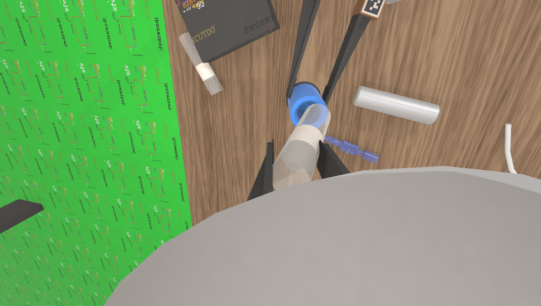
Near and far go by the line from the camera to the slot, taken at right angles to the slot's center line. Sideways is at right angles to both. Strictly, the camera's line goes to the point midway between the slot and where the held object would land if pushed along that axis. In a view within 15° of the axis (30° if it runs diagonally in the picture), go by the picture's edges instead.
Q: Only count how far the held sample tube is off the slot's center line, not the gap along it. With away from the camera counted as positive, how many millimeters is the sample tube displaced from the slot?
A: -5.9 mm

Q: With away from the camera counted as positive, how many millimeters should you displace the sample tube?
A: 5.9 mm

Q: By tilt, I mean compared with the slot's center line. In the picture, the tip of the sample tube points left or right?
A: right

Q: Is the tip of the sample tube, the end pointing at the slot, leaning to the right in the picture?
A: Yes

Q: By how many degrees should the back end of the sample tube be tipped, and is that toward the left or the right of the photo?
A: 16°, toward the right.

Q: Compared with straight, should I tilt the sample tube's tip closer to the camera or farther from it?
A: Closer to the camera.

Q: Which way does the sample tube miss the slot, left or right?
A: right

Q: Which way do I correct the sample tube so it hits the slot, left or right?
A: left
